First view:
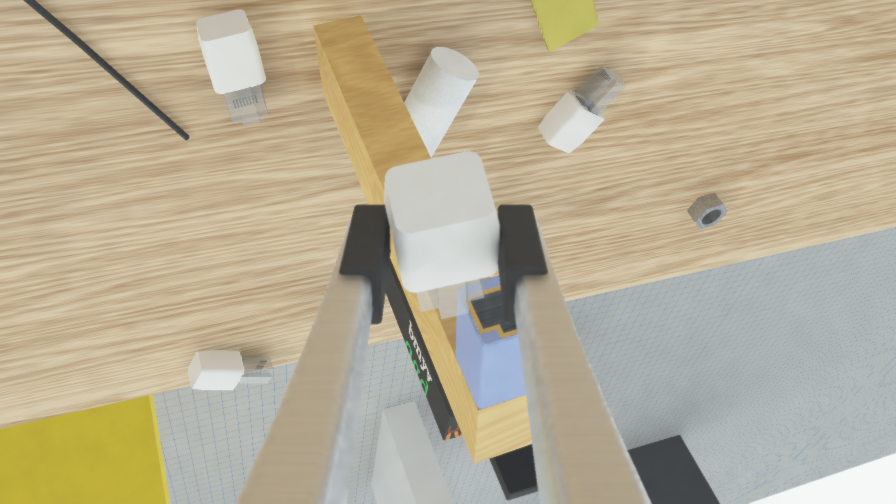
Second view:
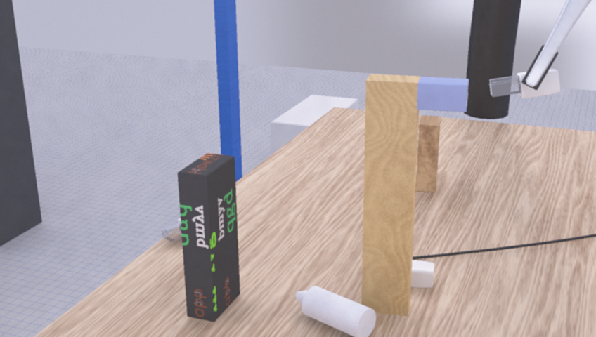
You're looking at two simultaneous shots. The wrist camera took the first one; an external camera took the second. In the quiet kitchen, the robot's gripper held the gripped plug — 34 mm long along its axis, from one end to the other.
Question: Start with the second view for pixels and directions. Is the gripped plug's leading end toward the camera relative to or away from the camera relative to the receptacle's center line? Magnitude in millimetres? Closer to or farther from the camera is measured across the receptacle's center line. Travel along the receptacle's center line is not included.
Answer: 11.7 mm away

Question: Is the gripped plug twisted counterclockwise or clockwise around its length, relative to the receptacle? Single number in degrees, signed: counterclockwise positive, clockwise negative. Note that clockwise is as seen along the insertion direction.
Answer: -7.6

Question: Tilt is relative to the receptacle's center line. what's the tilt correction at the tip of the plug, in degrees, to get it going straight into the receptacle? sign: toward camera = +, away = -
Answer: -3.9°
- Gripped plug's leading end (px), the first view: (448, 288)
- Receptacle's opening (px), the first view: (505, 305)
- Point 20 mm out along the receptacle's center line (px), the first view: (512, 240)
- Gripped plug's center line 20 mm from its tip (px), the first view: (443, 237)
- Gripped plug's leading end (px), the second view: (491, 89)
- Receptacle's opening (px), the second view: (467, 95)
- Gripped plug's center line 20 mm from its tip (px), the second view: (529, 84)
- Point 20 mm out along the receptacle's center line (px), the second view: (506, 97)
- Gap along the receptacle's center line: 12.0 mm
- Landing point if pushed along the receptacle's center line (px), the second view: (468, 88)
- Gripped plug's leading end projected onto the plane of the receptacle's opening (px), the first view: (448, 325)
